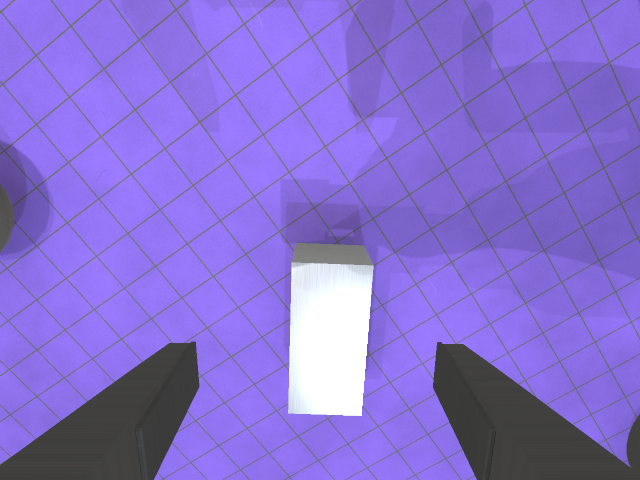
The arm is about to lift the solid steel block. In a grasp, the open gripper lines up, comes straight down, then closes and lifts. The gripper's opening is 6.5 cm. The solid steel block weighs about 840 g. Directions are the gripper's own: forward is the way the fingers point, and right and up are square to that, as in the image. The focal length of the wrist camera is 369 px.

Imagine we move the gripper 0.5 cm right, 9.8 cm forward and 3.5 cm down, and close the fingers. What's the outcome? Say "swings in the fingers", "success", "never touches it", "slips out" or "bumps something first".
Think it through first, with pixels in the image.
Open fingertips: (268, 318) and (384, 319)
Their height above the table: 0.8 cm
Way in: clear.
The fingers overlap it by 2.7 cm from their tips.
Width at the pads: 3.7 cm
Once gripped, the pads press on it head-on.
Weight: about 840 g
Center of mass: (327, 326), 0.1 cm horizontally from the middle of where it's gripped
The pads can hold that.
Answer: success
